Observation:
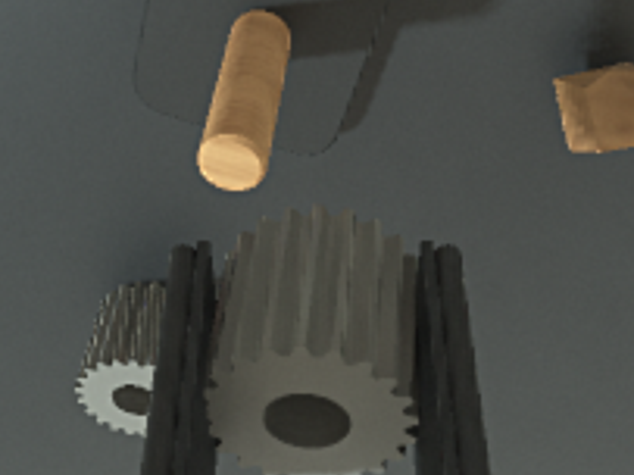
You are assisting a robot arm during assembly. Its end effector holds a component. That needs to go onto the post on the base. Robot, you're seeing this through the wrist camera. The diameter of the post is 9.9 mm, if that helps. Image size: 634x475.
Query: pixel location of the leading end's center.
(323, 281)
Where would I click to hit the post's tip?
(231, 166)
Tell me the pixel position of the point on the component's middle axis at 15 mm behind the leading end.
(312, 369)
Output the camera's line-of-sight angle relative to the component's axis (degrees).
44
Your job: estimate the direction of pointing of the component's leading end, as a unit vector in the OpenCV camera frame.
[0.09, -0.75, 0.65]
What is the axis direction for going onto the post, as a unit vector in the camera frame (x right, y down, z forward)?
[0.09, -0.75, 0.65]
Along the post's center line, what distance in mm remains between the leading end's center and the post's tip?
19 mm
